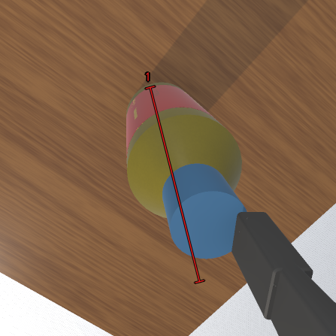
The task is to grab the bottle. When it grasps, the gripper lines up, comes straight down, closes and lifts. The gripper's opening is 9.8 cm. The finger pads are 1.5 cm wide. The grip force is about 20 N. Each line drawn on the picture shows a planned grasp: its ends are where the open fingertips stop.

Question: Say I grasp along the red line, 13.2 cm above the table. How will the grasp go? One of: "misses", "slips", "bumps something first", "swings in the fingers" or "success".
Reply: success
